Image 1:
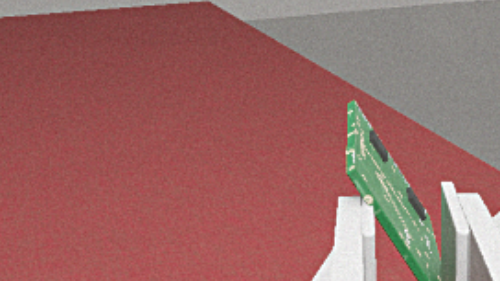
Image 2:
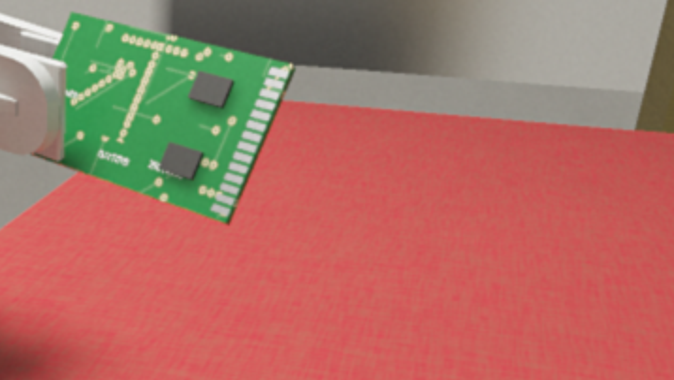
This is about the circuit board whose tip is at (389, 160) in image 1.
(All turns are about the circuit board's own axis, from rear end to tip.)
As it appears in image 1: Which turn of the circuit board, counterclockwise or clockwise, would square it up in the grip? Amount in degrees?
clockwise, 31 deg
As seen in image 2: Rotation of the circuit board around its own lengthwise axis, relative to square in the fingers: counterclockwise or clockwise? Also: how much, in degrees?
clockwise, 31 deg
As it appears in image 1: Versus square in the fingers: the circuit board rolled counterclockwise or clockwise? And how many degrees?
counterclockwise, 31 deg
